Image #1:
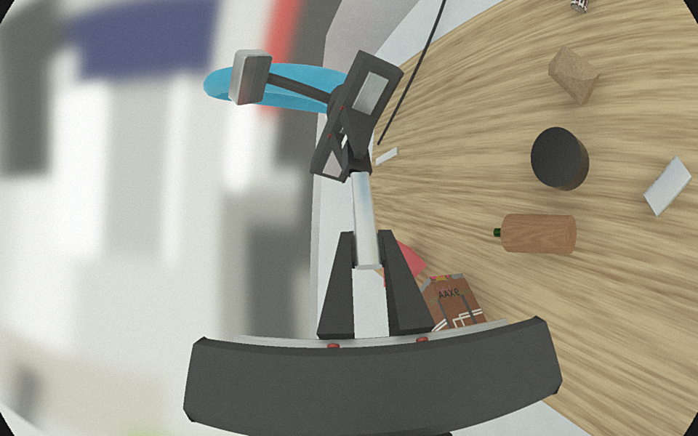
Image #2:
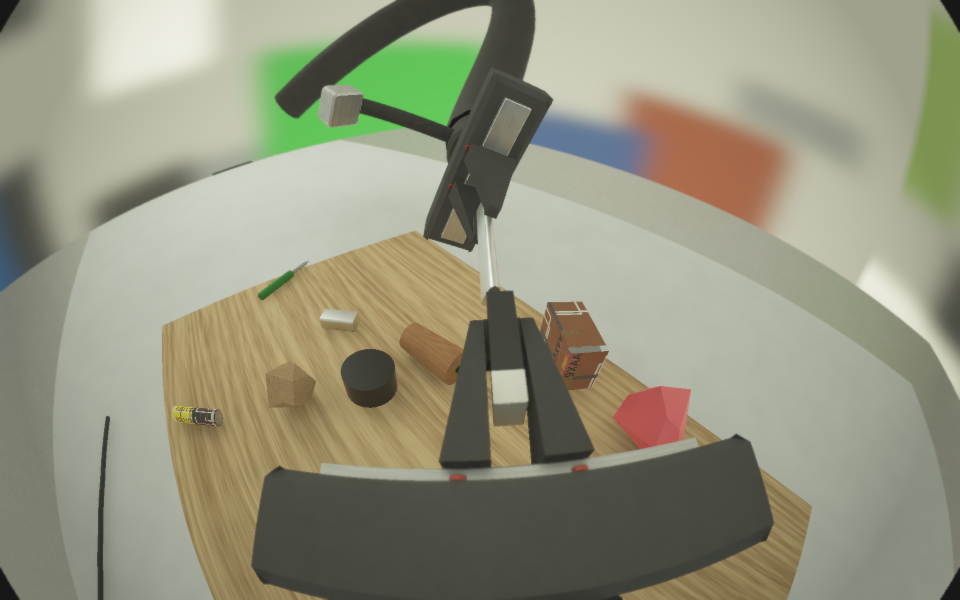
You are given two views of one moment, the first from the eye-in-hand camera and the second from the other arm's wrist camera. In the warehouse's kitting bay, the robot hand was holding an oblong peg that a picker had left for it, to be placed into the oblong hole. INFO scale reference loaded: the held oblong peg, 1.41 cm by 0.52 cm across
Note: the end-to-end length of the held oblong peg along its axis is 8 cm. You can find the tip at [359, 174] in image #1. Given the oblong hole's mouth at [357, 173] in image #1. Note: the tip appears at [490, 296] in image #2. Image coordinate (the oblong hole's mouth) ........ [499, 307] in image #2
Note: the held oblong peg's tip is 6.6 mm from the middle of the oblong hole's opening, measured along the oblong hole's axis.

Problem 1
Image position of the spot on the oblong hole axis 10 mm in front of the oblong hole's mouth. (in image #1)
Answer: [358, 181]

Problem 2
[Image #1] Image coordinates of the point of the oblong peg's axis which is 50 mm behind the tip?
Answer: [364, 225]

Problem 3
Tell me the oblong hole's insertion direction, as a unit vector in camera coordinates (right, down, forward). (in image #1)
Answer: [-0.03, -0.73, 0.69]

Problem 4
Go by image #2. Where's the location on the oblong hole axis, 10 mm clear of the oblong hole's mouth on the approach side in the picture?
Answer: [497, 291]

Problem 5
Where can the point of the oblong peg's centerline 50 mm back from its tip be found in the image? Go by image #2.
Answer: [485, 233]

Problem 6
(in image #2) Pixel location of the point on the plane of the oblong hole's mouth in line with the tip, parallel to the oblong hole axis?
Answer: [491, 307]

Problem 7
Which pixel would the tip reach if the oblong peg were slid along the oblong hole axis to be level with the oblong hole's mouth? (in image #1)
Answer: [359, 169]

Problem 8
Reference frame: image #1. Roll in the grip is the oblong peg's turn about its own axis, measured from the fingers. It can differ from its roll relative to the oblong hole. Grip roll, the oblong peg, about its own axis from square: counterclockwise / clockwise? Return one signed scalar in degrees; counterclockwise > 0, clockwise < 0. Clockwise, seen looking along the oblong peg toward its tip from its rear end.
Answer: 0

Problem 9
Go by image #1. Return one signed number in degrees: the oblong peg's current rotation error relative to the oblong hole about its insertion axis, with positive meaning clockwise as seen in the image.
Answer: -25

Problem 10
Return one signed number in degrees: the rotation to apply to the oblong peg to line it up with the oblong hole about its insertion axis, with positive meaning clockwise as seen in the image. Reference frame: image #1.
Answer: 25

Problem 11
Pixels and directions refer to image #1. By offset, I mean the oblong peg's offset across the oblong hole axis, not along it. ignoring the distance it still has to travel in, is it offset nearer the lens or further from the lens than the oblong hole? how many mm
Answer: nearer the lens, 3.3 mm

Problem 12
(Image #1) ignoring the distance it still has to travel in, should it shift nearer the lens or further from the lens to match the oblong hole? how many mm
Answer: further from the lens, 3.3 mm
